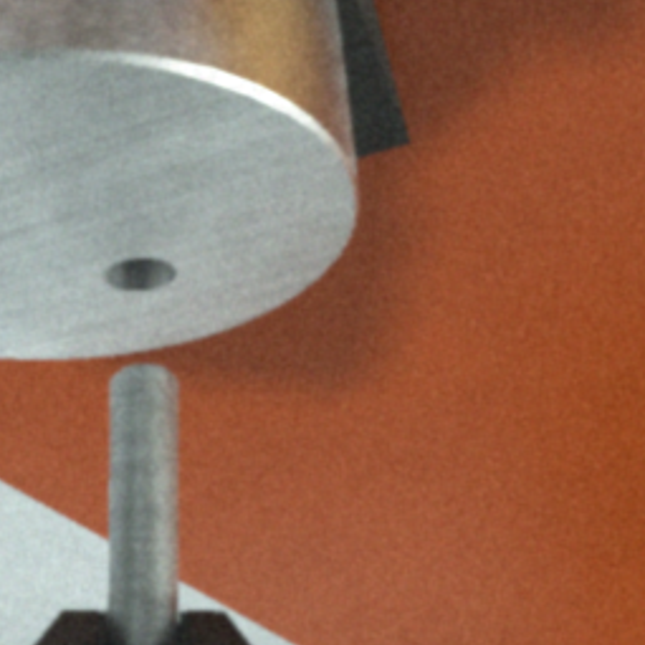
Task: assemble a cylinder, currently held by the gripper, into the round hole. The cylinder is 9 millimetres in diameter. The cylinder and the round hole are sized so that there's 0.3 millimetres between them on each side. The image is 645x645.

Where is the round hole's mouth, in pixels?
(139, 275)

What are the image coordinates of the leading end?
(144, 372)

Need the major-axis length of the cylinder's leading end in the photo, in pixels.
48 px

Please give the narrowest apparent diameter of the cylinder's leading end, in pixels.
17 px

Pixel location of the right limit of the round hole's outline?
(176, 272)

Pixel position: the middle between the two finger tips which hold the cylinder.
(143, 643)

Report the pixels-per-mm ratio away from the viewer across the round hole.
3.4

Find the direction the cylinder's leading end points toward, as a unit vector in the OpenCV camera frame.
[-0.01, -0.98, 0.17]

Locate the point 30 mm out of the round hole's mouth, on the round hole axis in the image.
(158, 501)

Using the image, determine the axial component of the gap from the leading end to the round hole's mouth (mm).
12 mm

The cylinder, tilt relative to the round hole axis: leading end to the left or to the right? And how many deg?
right, 5 degrees

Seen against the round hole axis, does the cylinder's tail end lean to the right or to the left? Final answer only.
left

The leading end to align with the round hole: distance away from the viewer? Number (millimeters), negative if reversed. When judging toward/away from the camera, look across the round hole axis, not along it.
-4

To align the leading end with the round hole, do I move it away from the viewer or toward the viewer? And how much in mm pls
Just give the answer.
toward, 4 mm
